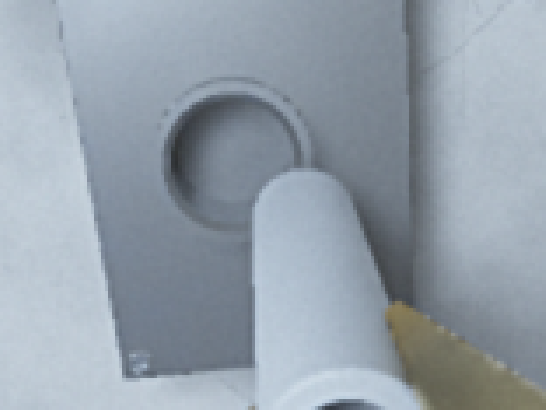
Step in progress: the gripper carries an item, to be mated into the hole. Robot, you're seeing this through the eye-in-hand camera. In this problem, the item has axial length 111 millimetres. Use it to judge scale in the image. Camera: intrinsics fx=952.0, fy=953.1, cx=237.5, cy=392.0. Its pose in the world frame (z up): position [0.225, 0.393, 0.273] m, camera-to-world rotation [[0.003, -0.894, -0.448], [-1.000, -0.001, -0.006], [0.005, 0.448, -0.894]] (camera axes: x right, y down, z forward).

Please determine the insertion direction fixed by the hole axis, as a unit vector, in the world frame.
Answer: [0.00, 0.00, -1.00]
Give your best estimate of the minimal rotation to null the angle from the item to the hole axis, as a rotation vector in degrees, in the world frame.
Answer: [1, 0, 0]
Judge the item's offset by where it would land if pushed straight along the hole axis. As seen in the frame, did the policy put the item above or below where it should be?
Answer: Below
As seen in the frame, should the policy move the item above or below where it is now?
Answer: Above
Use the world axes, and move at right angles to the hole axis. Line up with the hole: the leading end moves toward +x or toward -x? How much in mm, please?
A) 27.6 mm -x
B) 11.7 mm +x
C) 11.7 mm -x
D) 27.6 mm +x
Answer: B
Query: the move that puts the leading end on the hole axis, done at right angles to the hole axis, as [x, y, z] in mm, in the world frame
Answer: [11.7, 17.2, 0.0]
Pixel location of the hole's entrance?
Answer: (232, 164)
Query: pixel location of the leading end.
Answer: (303, 219)
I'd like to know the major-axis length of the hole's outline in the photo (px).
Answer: 124 px
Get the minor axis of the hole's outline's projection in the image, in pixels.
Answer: 123 px
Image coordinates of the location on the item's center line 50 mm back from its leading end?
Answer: (317, 293)
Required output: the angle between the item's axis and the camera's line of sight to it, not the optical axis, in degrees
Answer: 16.8 degrees
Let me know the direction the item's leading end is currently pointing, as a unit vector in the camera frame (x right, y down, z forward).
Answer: [0.01, -0.45, 0.89]
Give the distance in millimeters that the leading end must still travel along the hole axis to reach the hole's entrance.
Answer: Hard to tell when looking along the axis: probably 0 to 11 mm. A look from the side would settle it.
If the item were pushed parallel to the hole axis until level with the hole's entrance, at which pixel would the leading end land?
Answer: (302, 212)
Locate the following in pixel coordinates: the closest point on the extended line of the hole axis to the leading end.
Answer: (232, 171)
